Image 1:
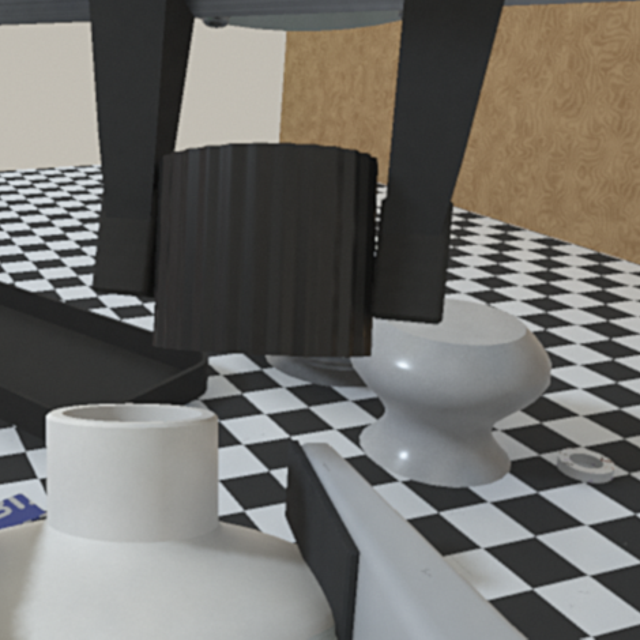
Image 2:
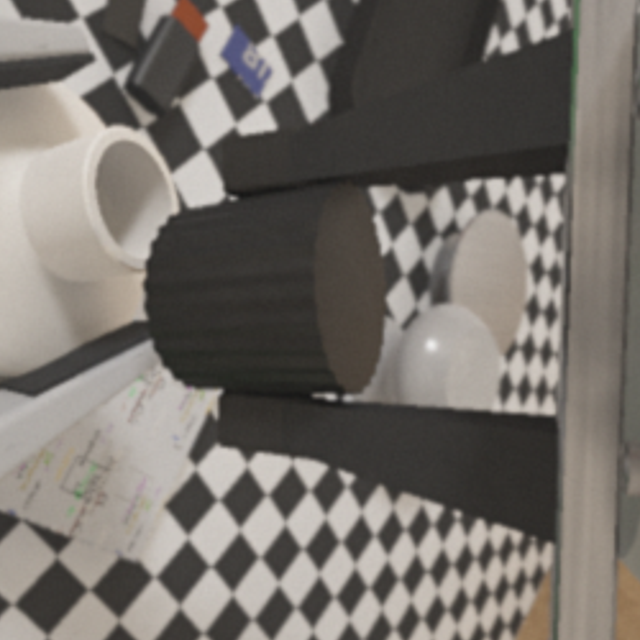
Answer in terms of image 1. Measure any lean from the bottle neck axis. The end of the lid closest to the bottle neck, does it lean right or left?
It leans left.
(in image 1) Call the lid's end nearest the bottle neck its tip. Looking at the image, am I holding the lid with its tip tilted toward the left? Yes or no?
Yes
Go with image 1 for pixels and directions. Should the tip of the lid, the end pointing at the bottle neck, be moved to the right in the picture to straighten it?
Yes
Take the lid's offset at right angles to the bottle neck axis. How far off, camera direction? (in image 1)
1 mm too close to the camera.
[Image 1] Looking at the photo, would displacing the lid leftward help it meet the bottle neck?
Yes
